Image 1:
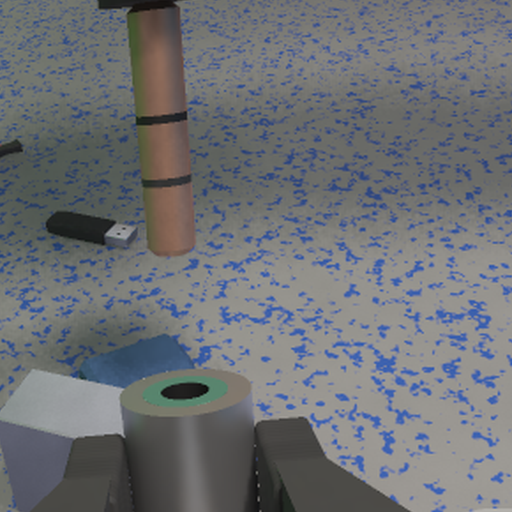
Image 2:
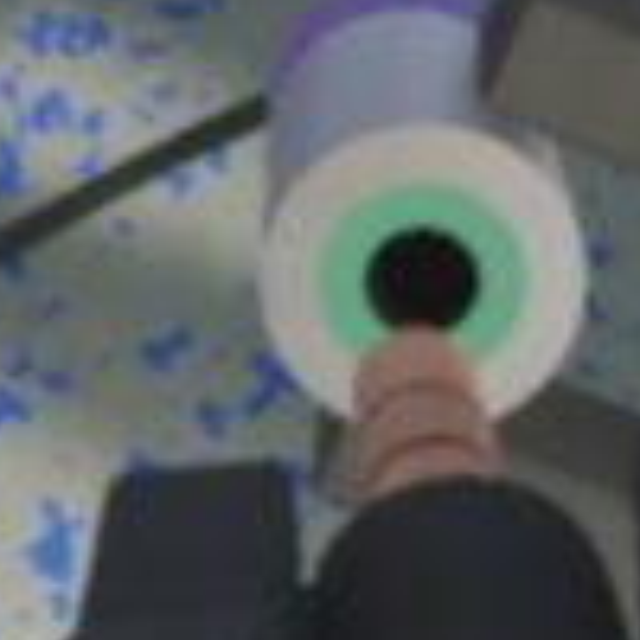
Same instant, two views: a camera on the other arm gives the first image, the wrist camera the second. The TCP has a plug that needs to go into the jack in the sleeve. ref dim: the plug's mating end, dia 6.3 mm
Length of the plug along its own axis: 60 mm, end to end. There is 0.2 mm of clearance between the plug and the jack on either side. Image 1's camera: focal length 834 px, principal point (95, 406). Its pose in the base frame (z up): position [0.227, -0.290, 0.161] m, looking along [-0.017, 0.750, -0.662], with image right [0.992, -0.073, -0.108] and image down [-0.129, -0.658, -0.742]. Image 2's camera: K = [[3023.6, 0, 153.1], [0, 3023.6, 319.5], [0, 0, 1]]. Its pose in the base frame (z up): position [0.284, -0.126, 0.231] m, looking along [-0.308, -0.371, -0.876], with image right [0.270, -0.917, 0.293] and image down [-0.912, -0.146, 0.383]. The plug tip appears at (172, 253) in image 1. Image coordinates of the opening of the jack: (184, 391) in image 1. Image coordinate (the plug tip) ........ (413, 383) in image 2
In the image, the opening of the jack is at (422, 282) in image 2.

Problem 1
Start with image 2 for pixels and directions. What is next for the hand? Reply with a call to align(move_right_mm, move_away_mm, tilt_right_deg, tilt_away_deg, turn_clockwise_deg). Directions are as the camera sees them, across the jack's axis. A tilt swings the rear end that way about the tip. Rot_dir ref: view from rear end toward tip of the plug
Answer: align(1.1, 0.7, -2, 0, 0)
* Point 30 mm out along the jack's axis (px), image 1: (163, 168)
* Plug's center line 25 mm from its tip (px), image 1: (155, 47)
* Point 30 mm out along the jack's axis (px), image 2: (445, 470)
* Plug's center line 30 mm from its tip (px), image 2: (459, 620)
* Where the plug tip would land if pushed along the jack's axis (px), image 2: (402, 273)
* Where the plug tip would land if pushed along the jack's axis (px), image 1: (185, 387)
